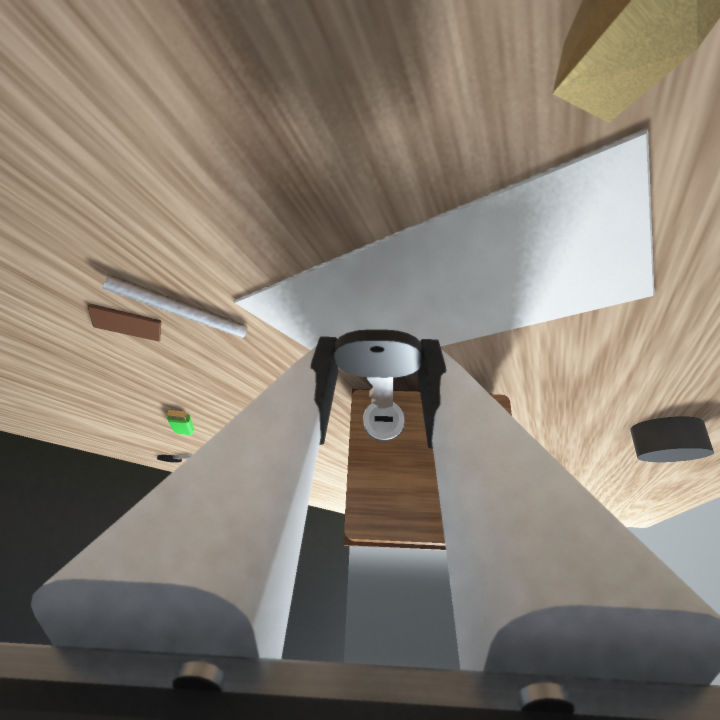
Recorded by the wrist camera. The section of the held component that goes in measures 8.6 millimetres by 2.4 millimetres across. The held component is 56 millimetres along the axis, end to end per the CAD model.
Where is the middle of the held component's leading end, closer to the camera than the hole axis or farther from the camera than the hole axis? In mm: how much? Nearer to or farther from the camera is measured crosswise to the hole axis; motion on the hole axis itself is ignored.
closer, 8 mm

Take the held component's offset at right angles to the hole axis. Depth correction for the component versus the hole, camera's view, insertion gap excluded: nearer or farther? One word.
farther

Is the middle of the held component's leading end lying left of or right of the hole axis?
left

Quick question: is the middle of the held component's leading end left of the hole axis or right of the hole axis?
left

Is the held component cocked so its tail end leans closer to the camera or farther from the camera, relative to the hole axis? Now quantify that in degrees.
closer, 1 degree

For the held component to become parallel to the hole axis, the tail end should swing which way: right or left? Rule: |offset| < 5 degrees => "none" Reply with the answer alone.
none

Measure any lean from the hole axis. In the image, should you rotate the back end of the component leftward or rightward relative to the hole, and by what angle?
Rightward, 3°
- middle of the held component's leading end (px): [381, 405]
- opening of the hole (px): [383, 418]
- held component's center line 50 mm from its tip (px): [377, 346]
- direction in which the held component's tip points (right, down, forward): [0.07, 0.43, 0.90]
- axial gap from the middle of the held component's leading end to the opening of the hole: 43 mm
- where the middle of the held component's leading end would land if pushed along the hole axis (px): [378, 435]
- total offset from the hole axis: 9 mm
